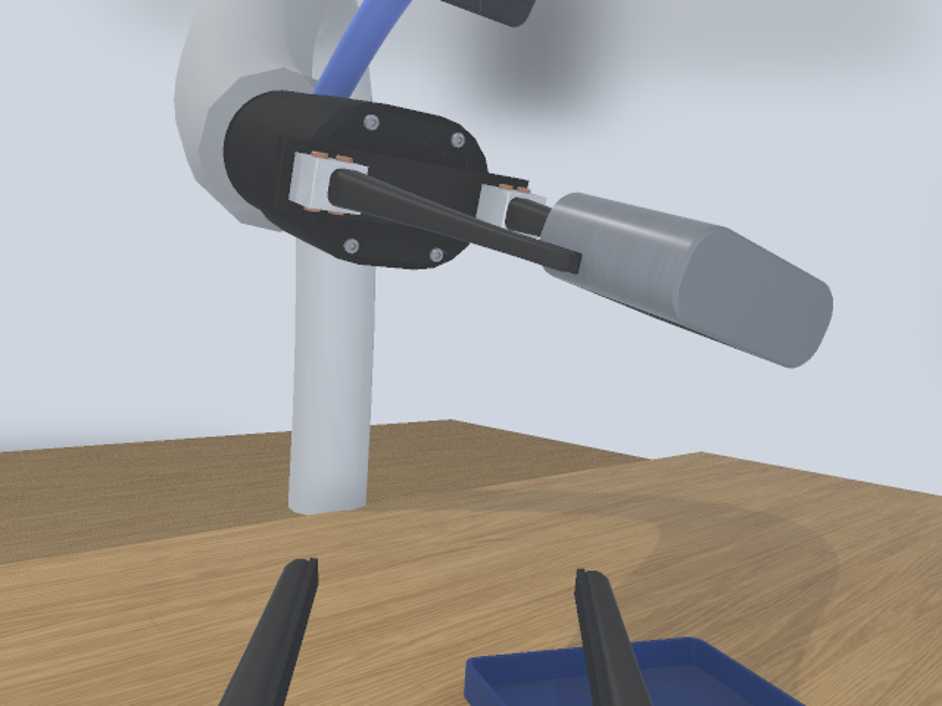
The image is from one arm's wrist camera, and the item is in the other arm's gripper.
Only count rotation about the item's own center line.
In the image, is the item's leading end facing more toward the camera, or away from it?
Toward
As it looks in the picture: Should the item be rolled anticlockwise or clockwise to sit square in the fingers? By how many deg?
Anticlockwise, 13°
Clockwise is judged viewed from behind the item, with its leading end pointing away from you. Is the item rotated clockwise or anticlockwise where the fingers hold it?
Anticlockwise
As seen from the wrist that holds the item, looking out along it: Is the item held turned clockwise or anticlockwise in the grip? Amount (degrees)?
Anticlockwise, 13°
